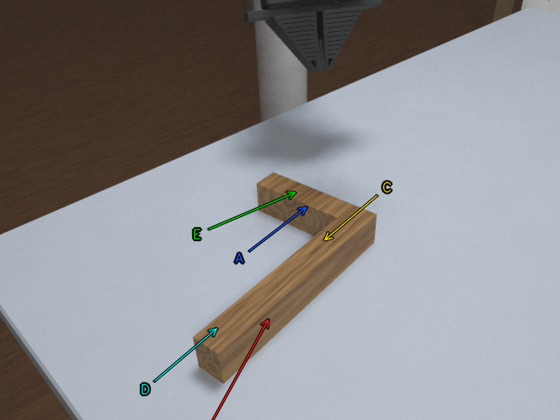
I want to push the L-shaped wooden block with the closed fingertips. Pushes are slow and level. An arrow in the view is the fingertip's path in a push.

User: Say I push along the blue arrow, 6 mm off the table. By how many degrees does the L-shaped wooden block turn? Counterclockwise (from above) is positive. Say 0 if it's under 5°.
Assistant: -20
